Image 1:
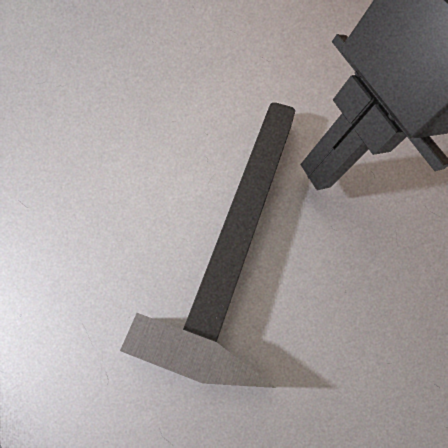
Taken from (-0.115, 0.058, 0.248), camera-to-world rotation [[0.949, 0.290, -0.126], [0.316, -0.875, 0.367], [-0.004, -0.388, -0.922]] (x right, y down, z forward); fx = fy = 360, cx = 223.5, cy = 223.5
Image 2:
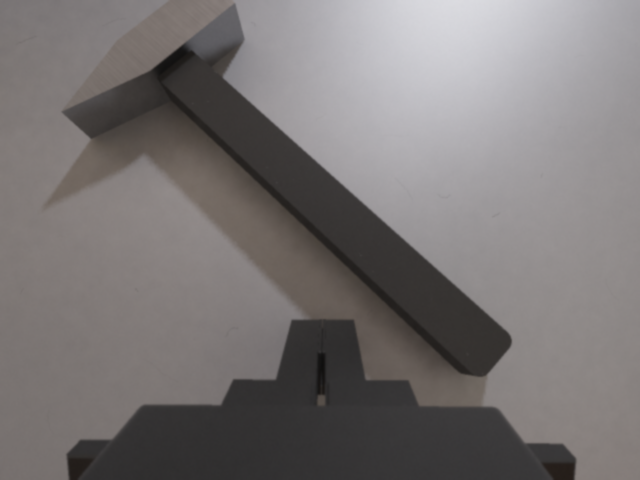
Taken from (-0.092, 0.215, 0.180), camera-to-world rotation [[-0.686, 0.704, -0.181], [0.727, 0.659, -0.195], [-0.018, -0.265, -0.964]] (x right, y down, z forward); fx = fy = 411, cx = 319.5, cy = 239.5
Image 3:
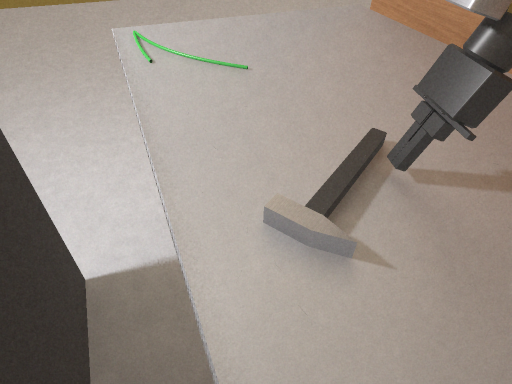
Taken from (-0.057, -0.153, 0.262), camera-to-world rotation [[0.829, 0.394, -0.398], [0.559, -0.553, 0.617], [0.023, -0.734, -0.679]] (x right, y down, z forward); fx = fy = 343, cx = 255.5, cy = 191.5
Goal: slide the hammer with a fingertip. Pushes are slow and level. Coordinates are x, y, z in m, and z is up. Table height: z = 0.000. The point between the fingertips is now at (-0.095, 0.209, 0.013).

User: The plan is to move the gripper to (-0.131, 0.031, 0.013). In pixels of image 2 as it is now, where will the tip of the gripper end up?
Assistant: (111, 28)

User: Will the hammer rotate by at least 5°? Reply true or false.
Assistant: true

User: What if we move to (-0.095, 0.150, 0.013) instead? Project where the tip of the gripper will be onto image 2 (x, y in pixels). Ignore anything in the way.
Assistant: (220, 238)

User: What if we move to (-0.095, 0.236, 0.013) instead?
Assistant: (374, 386)
